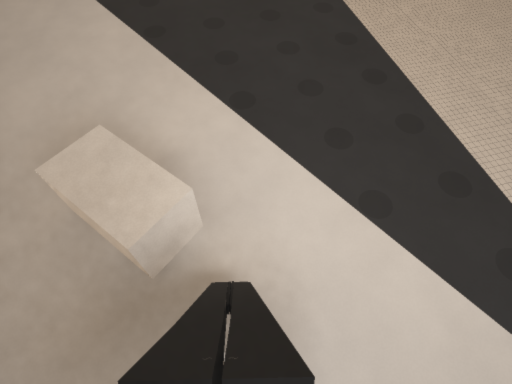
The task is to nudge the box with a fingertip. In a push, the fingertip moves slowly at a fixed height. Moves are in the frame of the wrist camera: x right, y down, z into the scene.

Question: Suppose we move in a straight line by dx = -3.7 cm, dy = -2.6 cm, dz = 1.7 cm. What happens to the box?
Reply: It slides along with almost no turn.

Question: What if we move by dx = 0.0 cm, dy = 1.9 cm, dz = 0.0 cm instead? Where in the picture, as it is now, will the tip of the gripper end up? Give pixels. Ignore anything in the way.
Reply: (231, 326)

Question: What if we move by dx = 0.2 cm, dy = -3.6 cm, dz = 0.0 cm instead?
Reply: (234, 210)

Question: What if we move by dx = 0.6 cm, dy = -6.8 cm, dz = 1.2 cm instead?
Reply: (245, 147)
